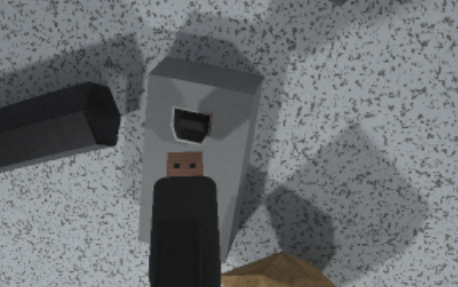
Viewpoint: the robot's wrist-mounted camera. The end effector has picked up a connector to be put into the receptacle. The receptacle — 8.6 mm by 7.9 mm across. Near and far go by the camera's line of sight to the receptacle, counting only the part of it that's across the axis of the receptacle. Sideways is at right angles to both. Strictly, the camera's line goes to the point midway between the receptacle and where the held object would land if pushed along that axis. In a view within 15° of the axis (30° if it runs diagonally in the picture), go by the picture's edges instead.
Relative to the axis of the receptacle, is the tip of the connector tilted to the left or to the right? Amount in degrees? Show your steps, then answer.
Tip at [185, 164]
10 mm back along its center line: [185, 190]
If it were straight, that would be at [173, 185]
The difference has a component of 13.6 px to the right
At about 4.57 px/mm, that's 13.6 / 4.57 = 3.0 mm
Its rear end leans asin(3.0 / 10) = 17° that way, so its tip points to the left
So: left, 17°

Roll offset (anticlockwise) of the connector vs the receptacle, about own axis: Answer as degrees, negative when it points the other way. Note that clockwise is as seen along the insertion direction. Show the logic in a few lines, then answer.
Across its tip, its midline runs from [168, 164] to [202, 163]
Matched to the receptacle, that would run from [168, 162] to [202, 165]
So it's rolled about 7° anticlockwise
So: 7

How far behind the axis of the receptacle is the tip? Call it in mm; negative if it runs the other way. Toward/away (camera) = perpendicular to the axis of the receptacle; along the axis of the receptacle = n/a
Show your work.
Tip at [185, 164], receptacle at [190, 126]
Gap along the axis ≈ 8.0 mm
Pushed straight in, it lands at [194, 148]
Its miss has a component of 17.0 px away from the viewer
Scale that way ≈ 3.58 px/mm
Offset = 17.0 / 3.58 = 4.7 mm
So: 4.7
